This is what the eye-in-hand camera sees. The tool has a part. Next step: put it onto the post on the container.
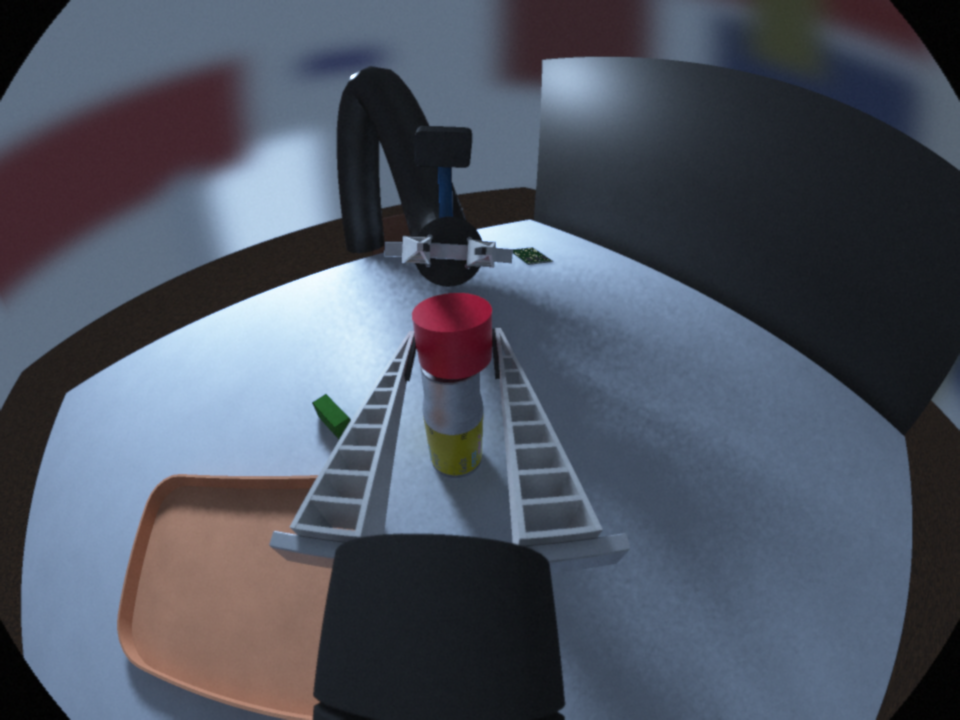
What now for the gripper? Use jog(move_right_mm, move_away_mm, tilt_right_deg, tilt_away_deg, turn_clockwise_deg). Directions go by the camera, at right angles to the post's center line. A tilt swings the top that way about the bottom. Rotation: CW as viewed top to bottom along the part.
jog(-3.0, 2.5, 2, -2, 0)
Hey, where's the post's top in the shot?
(450, 363)
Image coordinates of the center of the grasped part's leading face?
(455, 355)
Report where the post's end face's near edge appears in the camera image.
(450, 383)
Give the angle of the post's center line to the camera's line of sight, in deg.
50
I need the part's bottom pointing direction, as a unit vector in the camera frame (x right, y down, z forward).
[0.02, 0.80, 0.61]
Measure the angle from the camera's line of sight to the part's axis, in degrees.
54
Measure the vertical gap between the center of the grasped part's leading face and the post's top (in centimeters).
0.73
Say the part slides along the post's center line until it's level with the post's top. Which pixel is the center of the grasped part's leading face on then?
(455, 366)
